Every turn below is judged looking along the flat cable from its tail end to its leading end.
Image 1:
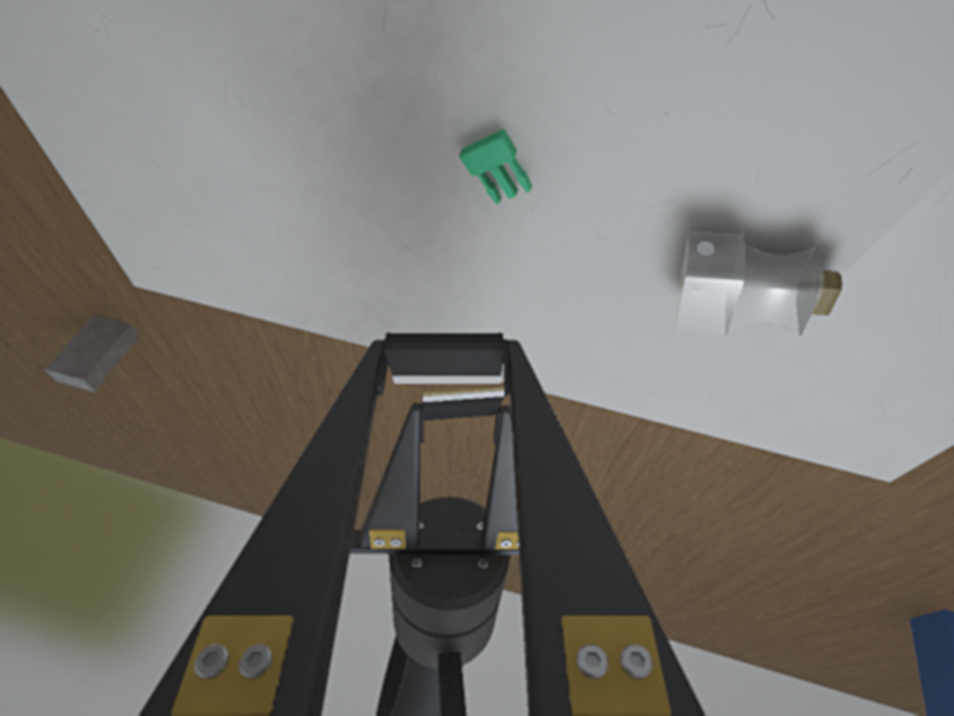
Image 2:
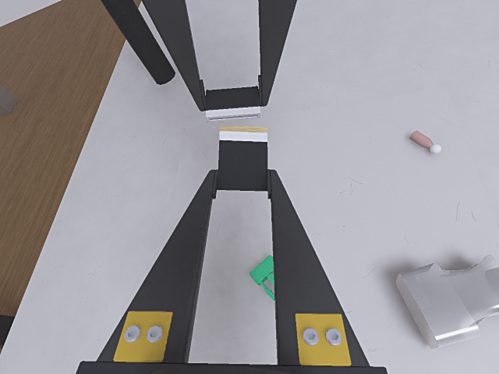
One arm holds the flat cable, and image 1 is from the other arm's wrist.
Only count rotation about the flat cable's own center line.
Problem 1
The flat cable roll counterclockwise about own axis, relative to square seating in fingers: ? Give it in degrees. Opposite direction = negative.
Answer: -6
